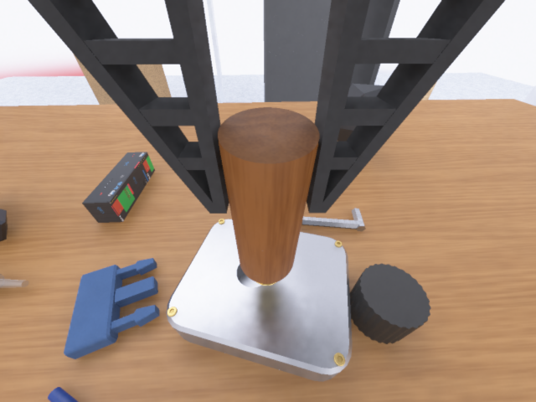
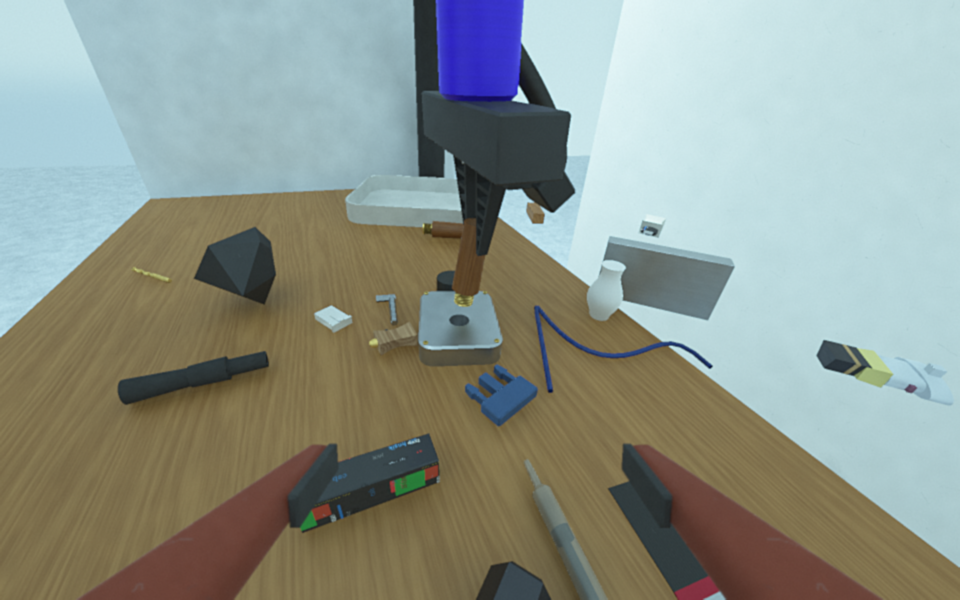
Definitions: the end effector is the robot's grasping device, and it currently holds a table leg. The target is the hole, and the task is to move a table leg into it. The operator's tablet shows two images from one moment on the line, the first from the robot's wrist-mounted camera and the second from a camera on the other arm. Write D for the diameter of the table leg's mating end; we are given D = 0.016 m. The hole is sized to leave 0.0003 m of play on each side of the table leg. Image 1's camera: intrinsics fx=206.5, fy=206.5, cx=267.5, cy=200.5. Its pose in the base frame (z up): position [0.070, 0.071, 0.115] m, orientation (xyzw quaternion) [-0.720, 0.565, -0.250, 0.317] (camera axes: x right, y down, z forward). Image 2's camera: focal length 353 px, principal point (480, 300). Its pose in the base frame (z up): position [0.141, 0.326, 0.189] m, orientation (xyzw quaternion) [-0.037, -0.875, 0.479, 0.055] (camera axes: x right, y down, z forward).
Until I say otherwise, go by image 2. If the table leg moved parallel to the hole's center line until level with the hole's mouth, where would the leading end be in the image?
(462, 314)
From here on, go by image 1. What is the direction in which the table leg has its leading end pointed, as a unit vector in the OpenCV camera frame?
[-0.01, 0.64, 0.76]
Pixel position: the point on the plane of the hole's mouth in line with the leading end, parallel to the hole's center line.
(266, 281)
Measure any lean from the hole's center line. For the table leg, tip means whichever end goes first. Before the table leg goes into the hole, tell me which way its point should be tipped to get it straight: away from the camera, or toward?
Toward
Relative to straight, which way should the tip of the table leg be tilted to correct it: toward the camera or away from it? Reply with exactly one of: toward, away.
toward
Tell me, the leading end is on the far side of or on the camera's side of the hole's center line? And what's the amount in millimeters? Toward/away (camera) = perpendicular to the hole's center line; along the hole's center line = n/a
5.7 mm to the camera's side
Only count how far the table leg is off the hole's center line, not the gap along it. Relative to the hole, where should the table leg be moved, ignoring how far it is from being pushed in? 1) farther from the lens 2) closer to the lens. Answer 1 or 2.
1
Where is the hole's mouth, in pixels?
(253, 271)
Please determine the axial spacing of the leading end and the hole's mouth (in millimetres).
12.1
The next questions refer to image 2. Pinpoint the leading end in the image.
(463, 302)
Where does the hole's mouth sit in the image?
(459, 320)
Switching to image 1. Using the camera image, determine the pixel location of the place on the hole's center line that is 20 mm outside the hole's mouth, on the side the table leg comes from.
(250, 248)
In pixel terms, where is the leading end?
(266, 268)
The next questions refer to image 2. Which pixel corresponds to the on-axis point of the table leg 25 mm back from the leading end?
(468, 275)
